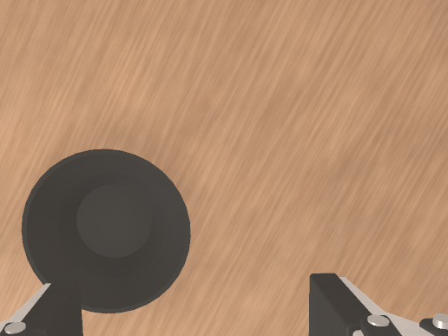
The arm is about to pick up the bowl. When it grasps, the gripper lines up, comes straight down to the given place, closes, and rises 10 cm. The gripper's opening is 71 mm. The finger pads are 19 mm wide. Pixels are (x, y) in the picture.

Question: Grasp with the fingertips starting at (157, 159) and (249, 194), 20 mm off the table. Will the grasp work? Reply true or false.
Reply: false
